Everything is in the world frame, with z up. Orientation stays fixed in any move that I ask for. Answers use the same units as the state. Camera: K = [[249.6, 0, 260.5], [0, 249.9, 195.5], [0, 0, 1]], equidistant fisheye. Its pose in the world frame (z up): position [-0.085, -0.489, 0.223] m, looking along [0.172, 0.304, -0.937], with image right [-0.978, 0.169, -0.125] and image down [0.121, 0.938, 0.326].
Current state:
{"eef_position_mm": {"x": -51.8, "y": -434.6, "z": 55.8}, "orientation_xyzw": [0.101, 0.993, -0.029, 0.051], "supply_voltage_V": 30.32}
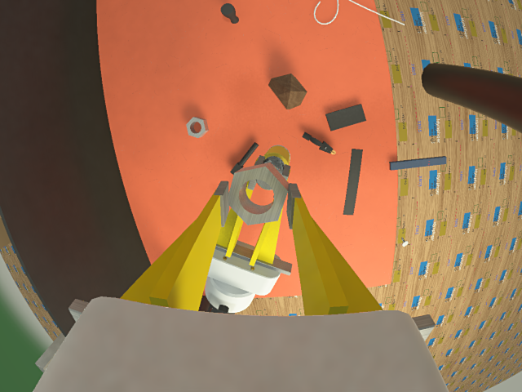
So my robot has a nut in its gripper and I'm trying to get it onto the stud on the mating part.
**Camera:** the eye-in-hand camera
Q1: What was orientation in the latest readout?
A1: [0.101, 0.993, -0.029, 0.051]
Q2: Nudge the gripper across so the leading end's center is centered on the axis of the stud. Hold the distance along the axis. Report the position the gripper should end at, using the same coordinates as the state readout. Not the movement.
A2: {"x": -54.3, "y": -436.9, "z": 55.8}
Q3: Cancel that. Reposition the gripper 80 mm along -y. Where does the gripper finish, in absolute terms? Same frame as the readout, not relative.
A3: {"x": -51.8, "y": -514.6, "z": 55.8}
